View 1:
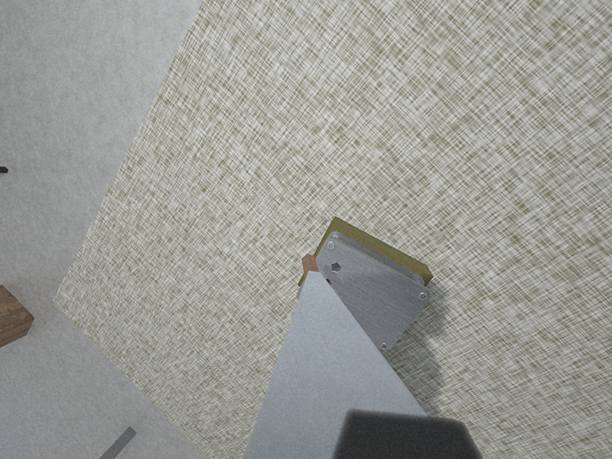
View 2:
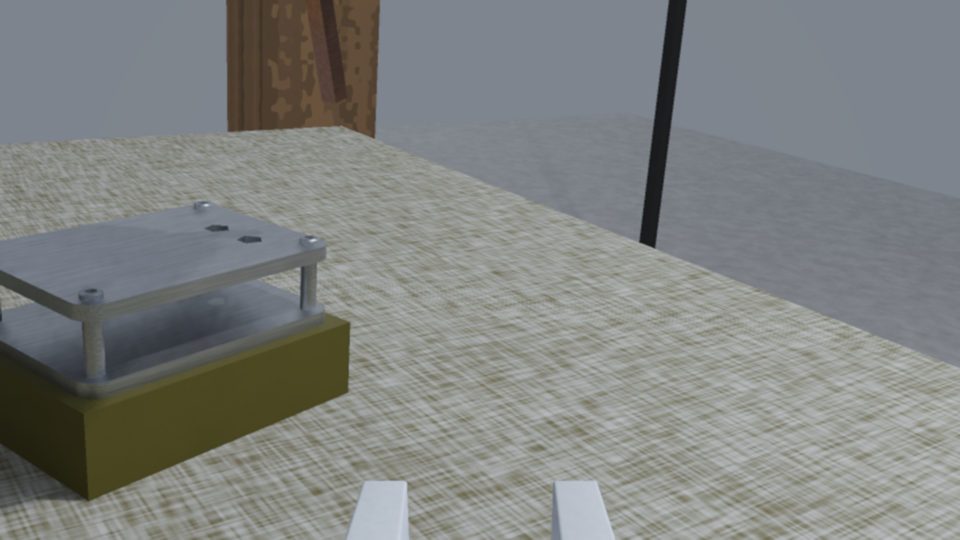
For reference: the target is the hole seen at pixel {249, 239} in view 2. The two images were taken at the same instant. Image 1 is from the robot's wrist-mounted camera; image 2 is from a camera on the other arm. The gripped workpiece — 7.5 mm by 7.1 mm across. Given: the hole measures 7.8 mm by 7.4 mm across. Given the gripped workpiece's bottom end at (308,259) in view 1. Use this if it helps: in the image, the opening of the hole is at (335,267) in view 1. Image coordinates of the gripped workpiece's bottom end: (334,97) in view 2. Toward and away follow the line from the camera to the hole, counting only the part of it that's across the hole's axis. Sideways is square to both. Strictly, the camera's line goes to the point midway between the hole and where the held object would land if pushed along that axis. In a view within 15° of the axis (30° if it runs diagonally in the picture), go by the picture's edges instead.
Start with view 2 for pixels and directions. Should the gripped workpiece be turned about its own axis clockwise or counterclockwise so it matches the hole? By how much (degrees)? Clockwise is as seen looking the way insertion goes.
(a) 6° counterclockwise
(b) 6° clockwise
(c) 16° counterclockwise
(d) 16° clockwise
d

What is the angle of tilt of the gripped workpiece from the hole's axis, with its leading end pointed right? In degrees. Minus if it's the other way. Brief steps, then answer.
Leading end at (334,97)
20 mm back along its center line: (324,33)
If it were straight, that would be at (335,28)
The difference has a component of 12.3 px left
At about 3.55 px/mm, that's 12.3 / 3.55 = 3.5 mm
Its back end leans asin(3.5 / 20) = 10° that way, so its leading end points right
Answer: 10

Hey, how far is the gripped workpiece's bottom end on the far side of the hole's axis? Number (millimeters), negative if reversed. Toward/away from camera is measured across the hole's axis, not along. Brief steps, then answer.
View 2: leading end at (334,97), hole at (249,239)
View 1: leading end at (308,259), hole at (335,267)
Let g be the gap along the axis, d the offset away from view 2's camera, and s the offset to the right in view 2
s ≈ 24.2 mm
In view 2 it looks 41.7 mm out along the axis: 0.96 g + 0.29 d - 0.01 s = 41.7
In view 1 it looks -16.0 mm across the axis (right is positive): -0.79 d - 0.61 s = -16.0
Solving: g = 43.2 mm, d = 1.6 mm
Answer: 1.6

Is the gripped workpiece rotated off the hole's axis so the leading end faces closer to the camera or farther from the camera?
farther

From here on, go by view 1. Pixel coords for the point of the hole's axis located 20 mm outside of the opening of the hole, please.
(331,279)

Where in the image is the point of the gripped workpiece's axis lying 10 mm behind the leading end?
(310,267)

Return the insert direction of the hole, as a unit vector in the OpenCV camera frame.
[0.26, -0.24, 0.94]

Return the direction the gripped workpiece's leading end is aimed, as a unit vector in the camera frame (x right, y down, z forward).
[-0.08, -0.30, 0.95]

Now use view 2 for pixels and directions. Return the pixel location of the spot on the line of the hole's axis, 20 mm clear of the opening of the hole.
(249,174)

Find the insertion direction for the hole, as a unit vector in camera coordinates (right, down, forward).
[-0.07, 0.95, 0.31]

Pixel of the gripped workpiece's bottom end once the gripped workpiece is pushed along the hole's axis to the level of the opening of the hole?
(330,239)

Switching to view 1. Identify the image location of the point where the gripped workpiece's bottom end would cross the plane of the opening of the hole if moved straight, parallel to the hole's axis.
(322,238)

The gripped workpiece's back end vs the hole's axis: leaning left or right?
right

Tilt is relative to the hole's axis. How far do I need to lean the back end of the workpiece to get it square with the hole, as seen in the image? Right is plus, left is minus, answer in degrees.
-19°

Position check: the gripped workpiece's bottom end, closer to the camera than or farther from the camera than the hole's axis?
closer
